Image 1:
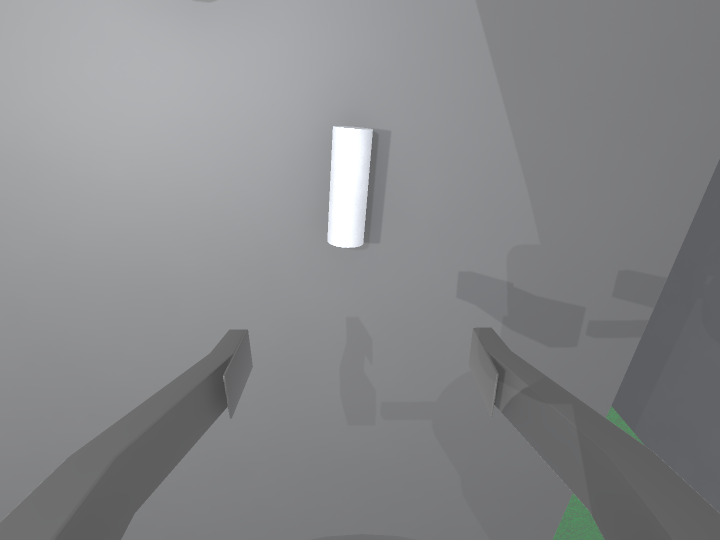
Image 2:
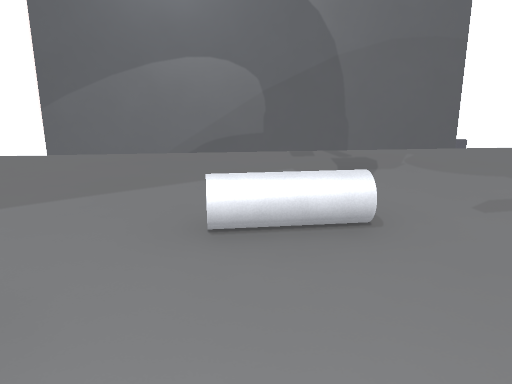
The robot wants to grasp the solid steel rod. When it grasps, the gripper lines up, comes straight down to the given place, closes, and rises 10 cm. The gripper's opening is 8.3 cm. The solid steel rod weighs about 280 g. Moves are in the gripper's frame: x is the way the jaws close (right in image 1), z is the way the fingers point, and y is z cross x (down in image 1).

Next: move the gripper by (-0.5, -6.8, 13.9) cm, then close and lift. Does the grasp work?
Yes

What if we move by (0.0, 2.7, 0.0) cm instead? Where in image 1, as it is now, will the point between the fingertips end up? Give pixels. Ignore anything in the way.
(361, 405)

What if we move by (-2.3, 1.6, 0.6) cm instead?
(305, 374)

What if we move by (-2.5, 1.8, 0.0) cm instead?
(296, 386)

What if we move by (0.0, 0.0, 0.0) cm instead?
(360, 347)

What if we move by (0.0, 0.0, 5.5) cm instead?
(360, 286)

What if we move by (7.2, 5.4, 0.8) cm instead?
(523, 439)

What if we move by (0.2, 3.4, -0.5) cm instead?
(366, 427)

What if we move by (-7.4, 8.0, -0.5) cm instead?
(193, 509)
